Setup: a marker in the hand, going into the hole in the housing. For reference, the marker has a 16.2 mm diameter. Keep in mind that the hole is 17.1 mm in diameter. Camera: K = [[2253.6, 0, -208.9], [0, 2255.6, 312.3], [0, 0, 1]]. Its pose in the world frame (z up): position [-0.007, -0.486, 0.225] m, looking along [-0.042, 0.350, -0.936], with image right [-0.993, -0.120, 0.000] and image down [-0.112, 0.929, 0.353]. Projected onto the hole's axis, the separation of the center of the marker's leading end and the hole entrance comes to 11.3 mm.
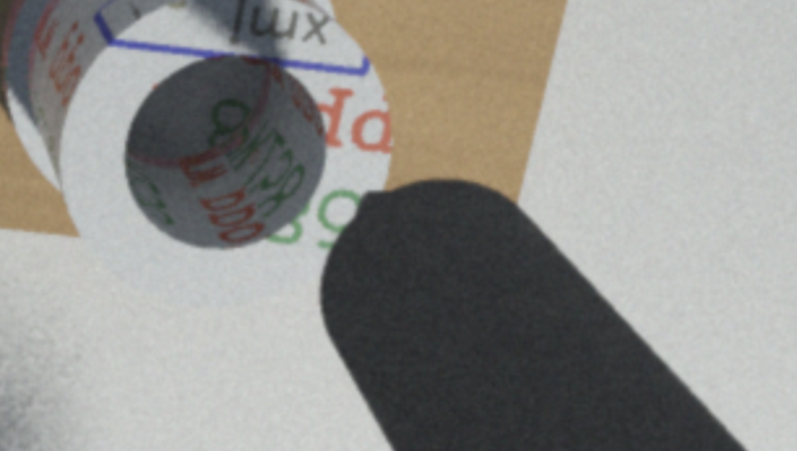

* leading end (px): (370, 200)
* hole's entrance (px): (225, 153)
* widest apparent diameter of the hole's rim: 207 px
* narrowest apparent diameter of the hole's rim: 190 px
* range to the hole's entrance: 19.3 cm
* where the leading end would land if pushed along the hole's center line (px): (338, 159)
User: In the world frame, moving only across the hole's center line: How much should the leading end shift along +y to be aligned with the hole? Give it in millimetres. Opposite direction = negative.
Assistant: 1
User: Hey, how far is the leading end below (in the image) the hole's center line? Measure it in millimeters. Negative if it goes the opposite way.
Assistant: 0
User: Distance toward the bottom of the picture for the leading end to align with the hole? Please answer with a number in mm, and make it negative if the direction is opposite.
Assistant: 0
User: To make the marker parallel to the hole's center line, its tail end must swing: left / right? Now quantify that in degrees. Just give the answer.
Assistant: 1.5° right
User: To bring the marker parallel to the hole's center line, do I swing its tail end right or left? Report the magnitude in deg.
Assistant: 1.5° right
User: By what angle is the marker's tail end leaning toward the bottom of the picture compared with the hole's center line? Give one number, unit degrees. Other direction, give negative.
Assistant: -0.7
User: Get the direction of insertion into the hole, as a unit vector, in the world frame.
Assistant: [0.00, 0.00, -1.00]
